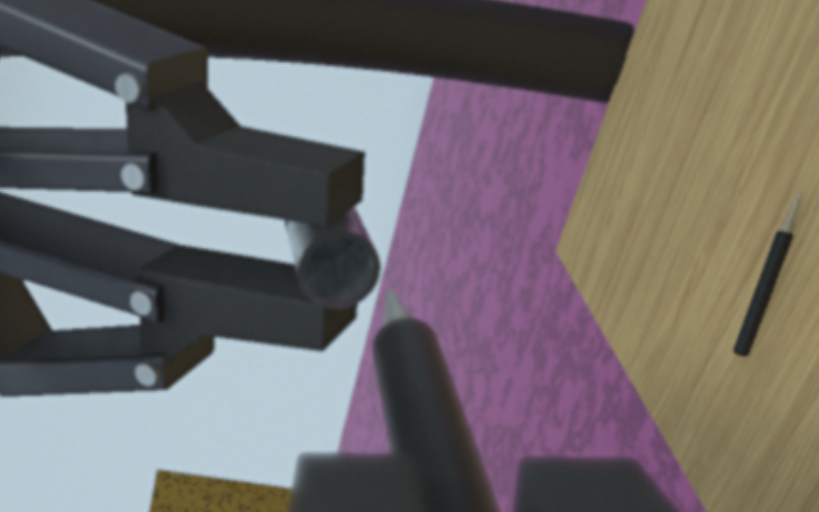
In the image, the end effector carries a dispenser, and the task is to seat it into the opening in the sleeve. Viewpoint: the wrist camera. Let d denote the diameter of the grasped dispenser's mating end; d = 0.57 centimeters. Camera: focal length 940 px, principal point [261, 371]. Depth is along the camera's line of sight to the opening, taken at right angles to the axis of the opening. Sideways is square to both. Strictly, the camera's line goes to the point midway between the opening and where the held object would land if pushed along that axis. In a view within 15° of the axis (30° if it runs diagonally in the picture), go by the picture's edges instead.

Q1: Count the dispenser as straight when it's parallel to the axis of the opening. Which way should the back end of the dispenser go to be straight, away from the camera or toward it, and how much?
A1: Away from the camera, 5.8 degrees.
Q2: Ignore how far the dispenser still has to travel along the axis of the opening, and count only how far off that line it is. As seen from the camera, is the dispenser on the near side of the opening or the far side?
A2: near
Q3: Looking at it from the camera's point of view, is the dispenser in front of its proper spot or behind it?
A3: front
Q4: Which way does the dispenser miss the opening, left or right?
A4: right
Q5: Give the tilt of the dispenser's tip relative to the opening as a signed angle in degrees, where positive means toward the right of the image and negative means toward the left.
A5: +3.5°
